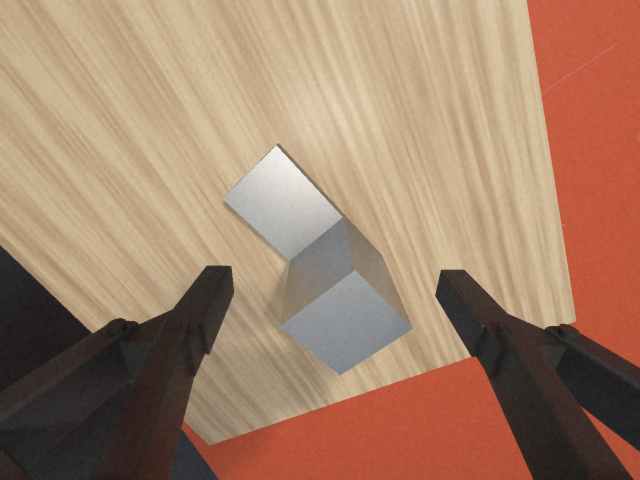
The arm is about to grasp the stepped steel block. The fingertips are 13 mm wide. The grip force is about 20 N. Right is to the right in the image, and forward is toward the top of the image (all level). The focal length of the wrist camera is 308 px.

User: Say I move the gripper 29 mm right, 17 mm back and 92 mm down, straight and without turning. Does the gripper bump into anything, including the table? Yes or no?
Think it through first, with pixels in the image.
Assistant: Path of the gripper's tip: (336, 281) to (368, 228)
Height above the table: 81 mm to -11 mm
After 76 mm, a finger hits the stepped steel block at (297, 244).
Answer: Yes

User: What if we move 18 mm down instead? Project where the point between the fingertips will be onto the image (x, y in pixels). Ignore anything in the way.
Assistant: (333, 259)

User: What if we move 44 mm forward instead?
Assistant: (339, 169)

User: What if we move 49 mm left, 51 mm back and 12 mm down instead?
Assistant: (234, 356)

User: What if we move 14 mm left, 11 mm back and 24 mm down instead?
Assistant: (303, 273)
